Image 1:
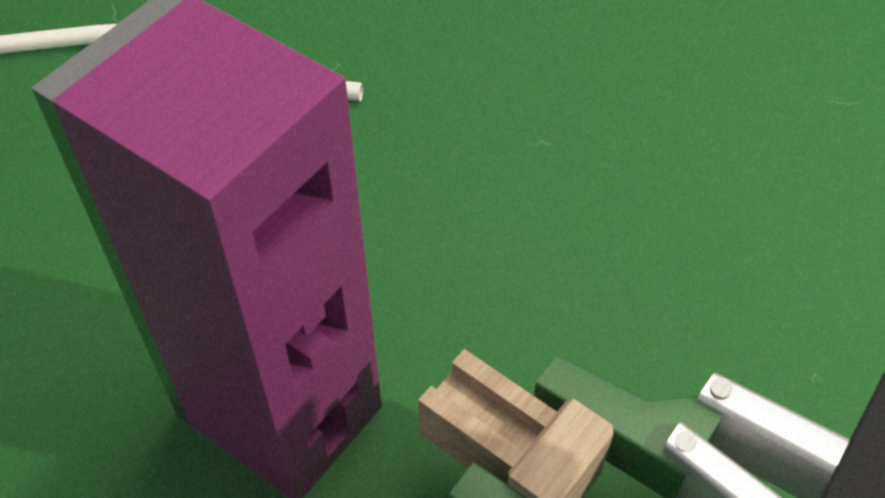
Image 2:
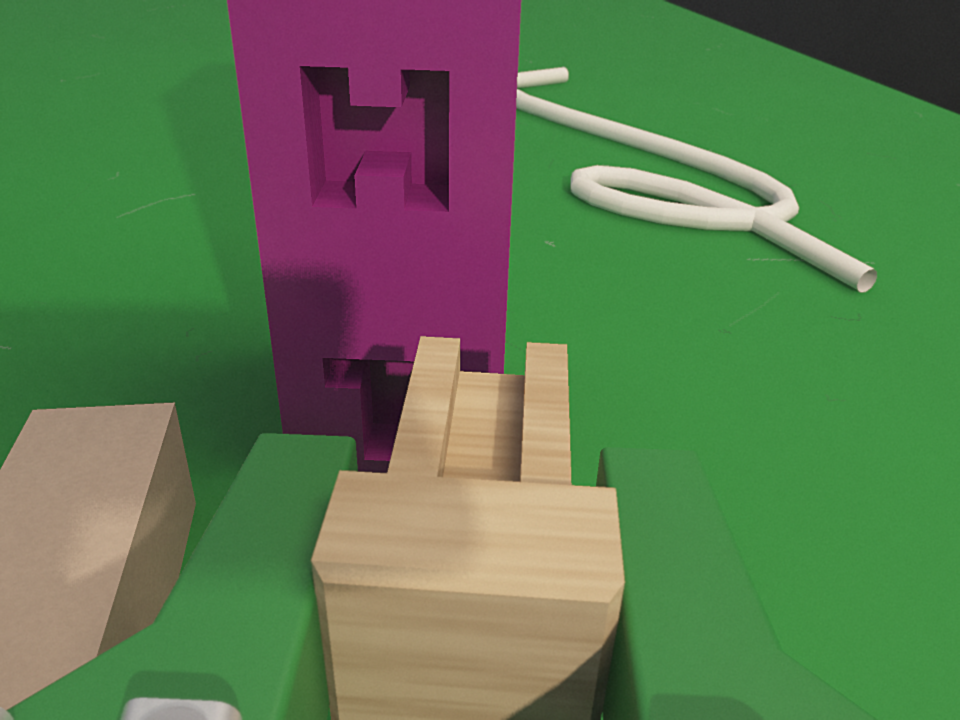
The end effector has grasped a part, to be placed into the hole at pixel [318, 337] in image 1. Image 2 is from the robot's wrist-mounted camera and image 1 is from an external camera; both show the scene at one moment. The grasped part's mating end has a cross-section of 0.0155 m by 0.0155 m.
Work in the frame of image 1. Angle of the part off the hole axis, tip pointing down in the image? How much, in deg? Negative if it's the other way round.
-2
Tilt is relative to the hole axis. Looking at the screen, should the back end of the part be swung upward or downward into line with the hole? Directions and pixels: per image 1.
upward
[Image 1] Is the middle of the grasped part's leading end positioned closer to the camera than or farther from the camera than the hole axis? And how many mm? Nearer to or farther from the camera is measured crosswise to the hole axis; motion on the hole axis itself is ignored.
farther, 26 mm
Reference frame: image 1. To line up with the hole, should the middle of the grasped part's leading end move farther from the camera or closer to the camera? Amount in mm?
closer, 26 mm
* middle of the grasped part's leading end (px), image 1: [441, 391]
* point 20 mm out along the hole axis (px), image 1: [397, 389]
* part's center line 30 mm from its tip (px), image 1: [555, 472]
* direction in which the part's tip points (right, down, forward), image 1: [-0.78, -0.50, 0.36]
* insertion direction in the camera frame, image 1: [-0.80, -0.47, 0.36]
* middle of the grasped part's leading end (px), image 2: [491, 399]
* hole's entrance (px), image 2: [377, 142]
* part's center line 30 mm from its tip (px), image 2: [469, 616]
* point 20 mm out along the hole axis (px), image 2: [349, 208]
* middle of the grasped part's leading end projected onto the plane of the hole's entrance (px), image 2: [494, 312]
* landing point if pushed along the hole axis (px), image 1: [370, 345]
